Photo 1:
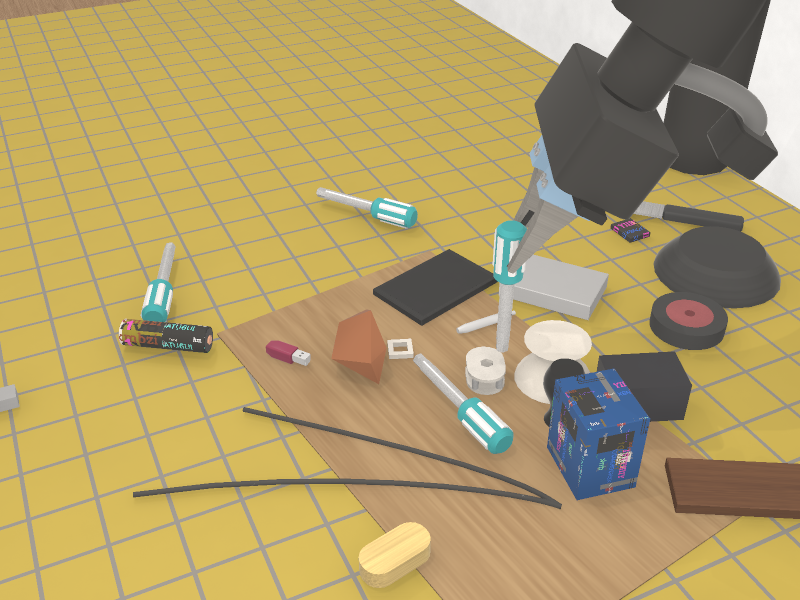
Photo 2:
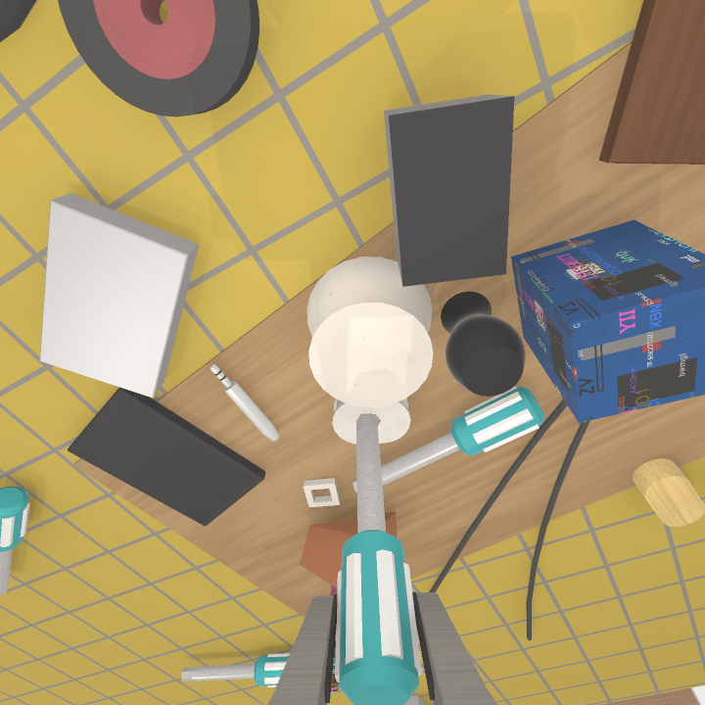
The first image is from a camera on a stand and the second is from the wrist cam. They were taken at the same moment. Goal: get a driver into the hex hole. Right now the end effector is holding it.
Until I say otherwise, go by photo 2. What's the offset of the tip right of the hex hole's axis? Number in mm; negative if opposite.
-2.1
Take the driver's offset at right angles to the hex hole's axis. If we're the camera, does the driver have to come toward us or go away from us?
away from us
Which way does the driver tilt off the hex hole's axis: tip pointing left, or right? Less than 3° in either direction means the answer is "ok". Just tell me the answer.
ok
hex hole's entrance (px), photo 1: [486, 362]
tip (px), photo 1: [501, 349]
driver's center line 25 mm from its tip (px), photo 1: [504, 322]
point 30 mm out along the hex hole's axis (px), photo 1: [488, 331]
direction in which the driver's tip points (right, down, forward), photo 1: [0.01, 0.80, 0.60]
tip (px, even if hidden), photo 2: [366, 419]
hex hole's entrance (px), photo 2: [370, 421]
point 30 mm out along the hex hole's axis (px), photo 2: [372, 465]
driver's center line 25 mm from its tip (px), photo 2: [368, 459]
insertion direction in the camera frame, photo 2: [0.02, -0.52, 0.85]
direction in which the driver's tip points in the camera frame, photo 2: [0.00, -0.52, 0.86]
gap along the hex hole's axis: 11.8 mm
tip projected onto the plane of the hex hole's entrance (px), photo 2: [366, 404]
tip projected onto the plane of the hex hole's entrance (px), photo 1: [501, 361]
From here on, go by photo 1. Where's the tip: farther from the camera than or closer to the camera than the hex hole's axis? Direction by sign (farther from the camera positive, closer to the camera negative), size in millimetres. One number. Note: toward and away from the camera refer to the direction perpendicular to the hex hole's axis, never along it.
+3.2
